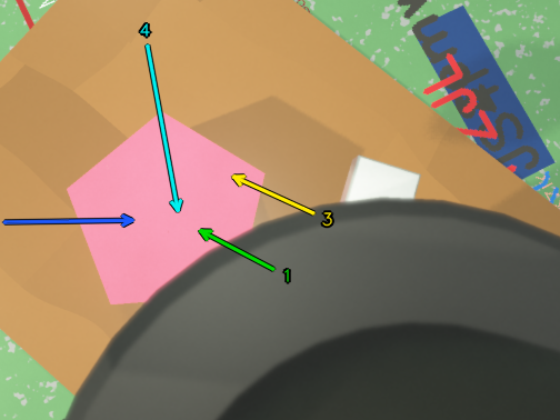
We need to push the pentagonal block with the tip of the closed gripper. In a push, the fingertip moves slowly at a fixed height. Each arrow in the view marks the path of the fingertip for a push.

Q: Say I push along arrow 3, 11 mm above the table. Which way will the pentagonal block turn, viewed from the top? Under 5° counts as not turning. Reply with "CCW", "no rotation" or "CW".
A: CCW
